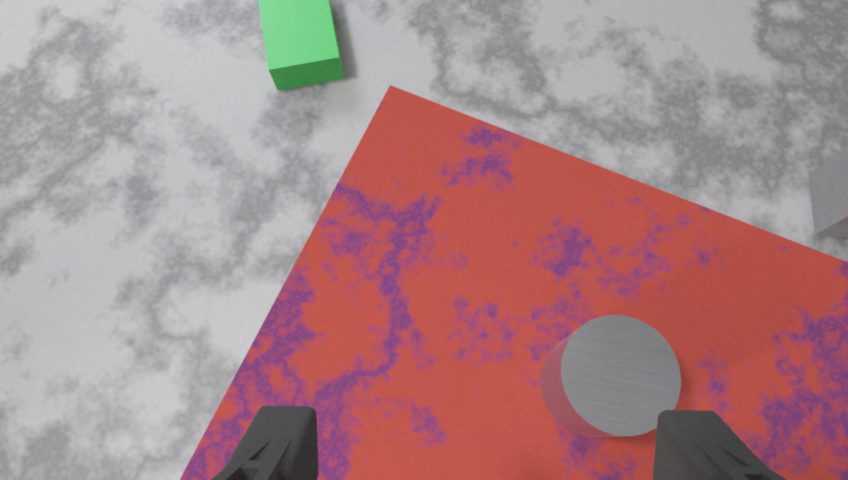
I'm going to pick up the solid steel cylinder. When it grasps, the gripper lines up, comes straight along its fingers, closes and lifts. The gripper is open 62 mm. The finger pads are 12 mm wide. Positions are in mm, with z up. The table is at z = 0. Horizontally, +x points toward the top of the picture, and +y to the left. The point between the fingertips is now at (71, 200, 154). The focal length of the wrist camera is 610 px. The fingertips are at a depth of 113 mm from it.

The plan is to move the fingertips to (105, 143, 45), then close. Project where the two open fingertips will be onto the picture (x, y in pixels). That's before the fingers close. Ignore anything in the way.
(526, 345) and (694, 346)

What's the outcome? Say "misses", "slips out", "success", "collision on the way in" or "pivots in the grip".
success

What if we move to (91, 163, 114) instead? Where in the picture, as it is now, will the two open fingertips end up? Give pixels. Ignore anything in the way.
(492, 361) and (735, 363)

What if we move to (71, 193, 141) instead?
(362, 442) and (666, 446)

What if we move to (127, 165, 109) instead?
(479, 234) and (699, 236)

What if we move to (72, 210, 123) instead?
(295, 439) and (561, 442)

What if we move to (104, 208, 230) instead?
(77, 25) and (833, 26)

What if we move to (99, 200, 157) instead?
(322, 294) and (643, 297)

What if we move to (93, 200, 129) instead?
(341, 343) and (606, 345)
